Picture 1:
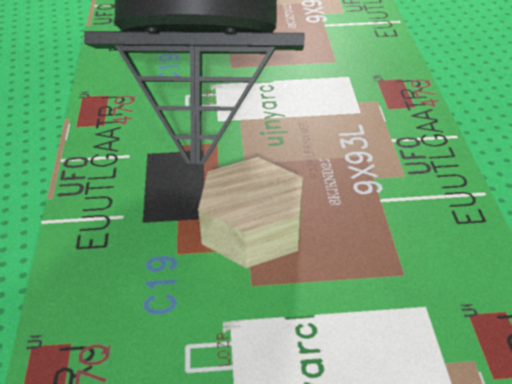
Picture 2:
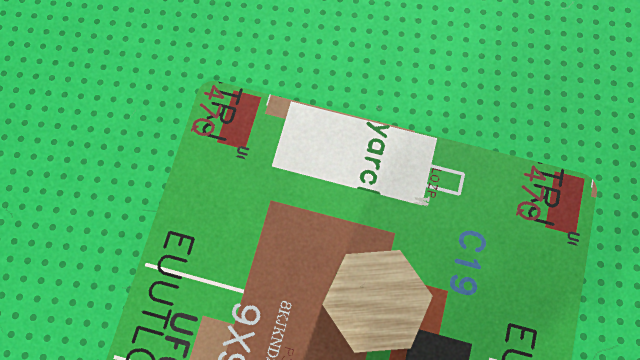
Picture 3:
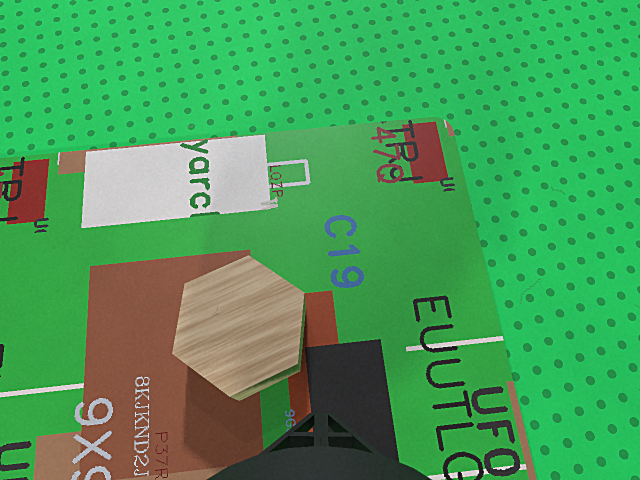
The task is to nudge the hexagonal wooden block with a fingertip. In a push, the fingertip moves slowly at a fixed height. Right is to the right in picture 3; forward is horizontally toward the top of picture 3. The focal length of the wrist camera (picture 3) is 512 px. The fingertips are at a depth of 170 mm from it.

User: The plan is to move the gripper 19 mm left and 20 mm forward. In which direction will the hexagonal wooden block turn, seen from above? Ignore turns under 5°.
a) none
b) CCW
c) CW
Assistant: a
